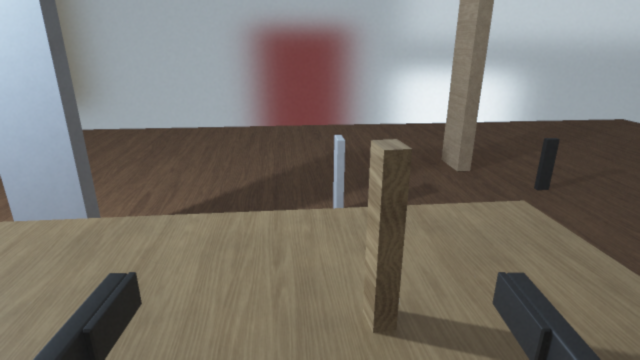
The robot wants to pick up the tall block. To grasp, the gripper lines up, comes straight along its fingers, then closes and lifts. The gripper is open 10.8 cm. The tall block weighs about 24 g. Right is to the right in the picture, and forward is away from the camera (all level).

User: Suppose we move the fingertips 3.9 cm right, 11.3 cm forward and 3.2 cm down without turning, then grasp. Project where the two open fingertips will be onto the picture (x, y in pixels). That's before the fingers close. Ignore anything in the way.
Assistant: (294, 219) and (473, 219)

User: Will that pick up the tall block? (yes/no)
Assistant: yes

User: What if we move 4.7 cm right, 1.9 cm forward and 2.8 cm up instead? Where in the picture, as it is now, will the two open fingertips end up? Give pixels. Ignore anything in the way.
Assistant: (296, 181) and (627, 182)

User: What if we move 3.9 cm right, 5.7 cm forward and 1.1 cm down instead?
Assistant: (284, 233) and (523, 233)

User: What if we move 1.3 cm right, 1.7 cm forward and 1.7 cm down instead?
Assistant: (205, 298) and (504, 298)

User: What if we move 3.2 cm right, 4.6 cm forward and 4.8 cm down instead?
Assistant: (269, 316) and (505, 315)

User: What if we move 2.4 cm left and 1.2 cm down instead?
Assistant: (68, 318) and (411, 317)

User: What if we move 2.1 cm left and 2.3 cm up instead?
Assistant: (51, 219) and (431, 219)
